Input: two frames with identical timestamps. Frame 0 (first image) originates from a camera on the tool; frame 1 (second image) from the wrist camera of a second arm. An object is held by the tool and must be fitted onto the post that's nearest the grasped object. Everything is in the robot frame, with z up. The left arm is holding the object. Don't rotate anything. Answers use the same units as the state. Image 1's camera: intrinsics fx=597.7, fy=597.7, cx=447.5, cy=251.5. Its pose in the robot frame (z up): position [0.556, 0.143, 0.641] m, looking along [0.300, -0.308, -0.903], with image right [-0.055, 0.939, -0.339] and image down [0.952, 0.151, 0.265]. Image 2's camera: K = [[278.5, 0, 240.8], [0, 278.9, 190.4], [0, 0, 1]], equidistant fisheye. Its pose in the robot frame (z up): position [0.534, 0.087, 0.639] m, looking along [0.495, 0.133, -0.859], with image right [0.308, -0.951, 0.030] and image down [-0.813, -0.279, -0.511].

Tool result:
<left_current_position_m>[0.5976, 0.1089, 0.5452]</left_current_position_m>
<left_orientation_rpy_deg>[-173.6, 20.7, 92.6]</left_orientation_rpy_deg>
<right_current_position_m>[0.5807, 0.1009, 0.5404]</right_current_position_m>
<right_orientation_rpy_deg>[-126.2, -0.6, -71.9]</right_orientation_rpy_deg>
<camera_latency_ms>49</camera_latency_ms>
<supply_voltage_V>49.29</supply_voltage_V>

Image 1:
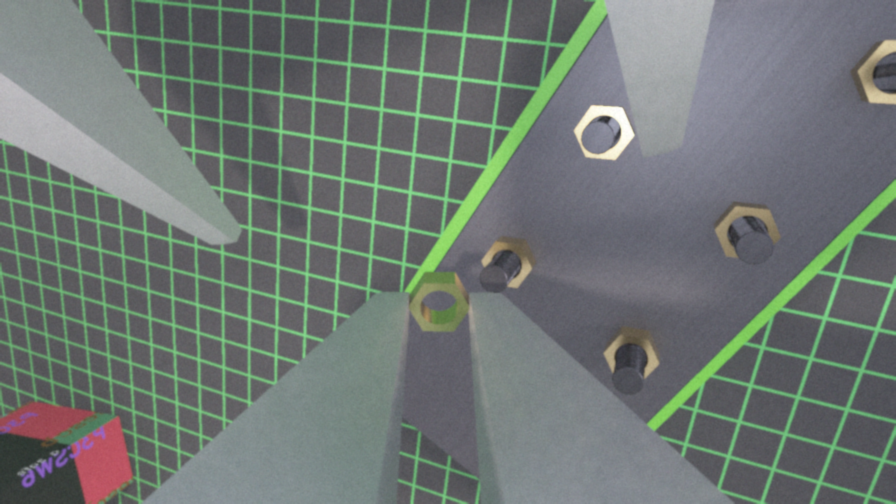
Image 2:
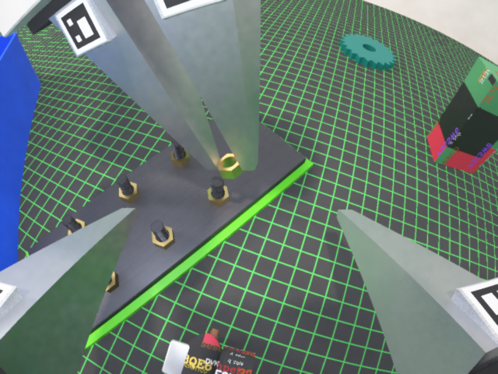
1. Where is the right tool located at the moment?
[0.5807, 0.1009, 0.5404]
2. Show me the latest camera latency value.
49 ms
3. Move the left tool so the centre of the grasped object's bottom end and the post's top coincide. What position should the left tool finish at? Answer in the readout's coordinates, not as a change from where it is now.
[0.5969, 0.1162, 0.5343]
